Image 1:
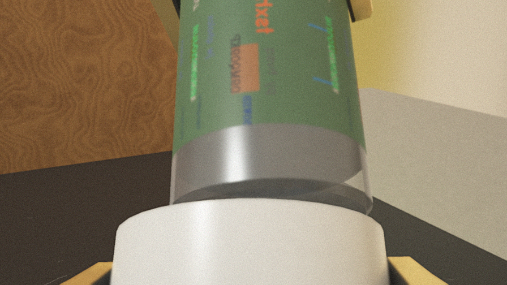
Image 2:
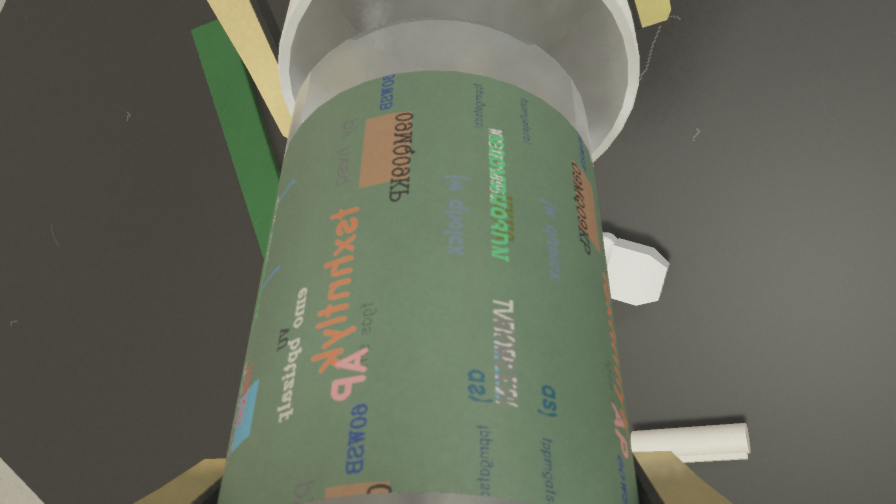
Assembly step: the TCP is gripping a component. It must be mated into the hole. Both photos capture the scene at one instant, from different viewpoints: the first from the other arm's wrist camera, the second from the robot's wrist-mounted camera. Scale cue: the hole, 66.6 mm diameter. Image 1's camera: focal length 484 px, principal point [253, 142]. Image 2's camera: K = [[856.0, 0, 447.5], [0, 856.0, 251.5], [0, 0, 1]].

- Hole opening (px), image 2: [457, 89]
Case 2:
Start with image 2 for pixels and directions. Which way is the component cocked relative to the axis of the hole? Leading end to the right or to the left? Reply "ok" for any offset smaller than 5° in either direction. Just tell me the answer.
ok
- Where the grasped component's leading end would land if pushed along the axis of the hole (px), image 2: [440, 113]
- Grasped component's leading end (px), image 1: [270, 220]
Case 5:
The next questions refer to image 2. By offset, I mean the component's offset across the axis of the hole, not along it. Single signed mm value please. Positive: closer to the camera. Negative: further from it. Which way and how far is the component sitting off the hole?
-6.3
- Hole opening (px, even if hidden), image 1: [250, 238]
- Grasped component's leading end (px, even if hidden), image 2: [439, 134]
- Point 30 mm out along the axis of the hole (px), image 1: [250, 139]
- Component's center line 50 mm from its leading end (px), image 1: [265, 73]
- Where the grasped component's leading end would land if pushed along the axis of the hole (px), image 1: [271, 241]
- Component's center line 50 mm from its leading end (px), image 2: [434, 345]
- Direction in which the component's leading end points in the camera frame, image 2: [0.01, -0.77, 0.64]
